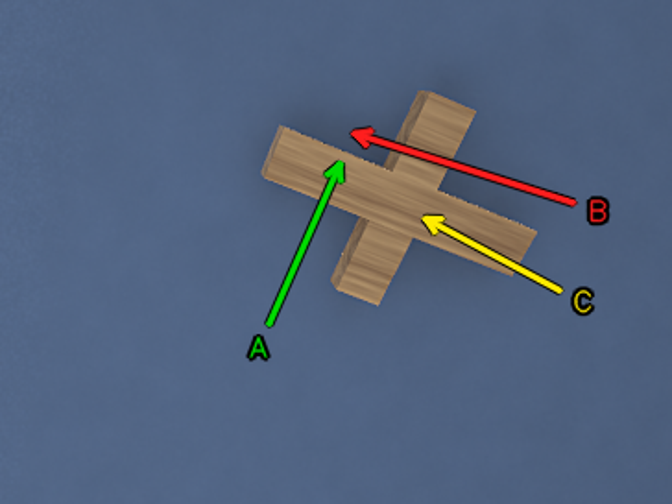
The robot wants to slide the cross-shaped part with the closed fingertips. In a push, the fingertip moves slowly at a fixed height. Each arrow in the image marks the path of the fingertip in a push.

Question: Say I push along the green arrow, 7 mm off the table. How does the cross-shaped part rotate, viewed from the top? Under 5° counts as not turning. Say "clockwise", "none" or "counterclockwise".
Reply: clockwise
